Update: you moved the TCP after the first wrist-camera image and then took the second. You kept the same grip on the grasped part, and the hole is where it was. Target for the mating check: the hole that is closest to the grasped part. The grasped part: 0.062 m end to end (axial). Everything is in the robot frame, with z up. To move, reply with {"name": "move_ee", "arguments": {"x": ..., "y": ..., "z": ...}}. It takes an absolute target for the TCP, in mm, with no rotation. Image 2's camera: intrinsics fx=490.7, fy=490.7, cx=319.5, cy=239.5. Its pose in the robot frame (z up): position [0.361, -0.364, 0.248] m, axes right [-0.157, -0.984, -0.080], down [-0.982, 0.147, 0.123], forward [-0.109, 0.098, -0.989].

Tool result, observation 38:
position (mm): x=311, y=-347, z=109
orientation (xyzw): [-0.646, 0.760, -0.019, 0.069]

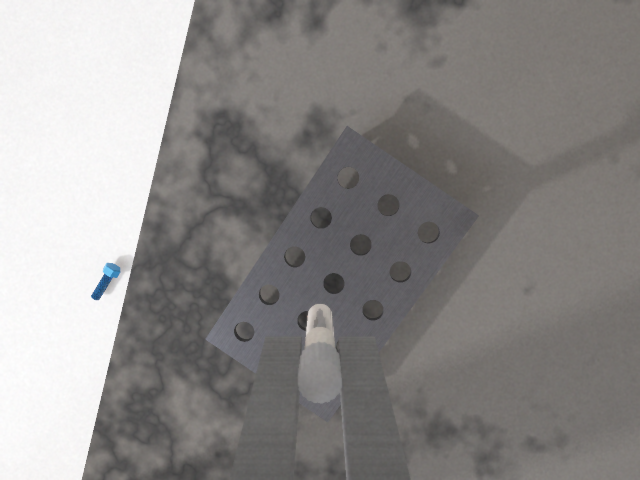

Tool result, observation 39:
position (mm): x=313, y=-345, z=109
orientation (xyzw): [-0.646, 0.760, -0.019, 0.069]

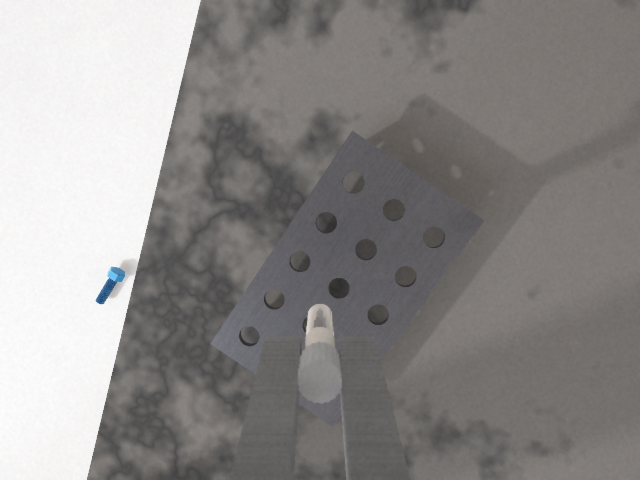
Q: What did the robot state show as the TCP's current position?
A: x=313, y=-345, z=109
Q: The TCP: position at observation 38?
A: x=311, y=-347, z=109
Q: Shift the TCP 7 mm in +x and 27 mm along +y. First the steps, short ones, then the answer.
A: Now at x=313, y=-345, z=109
Move by x=7, y=27, z=0
x: 313 + 7 = 320
y: -345 + 27 = -318
z: 109 + 0 = 109
So: {"name": "move_ee", "arguments": {"x": 320, "y": -318, "z": 109}}
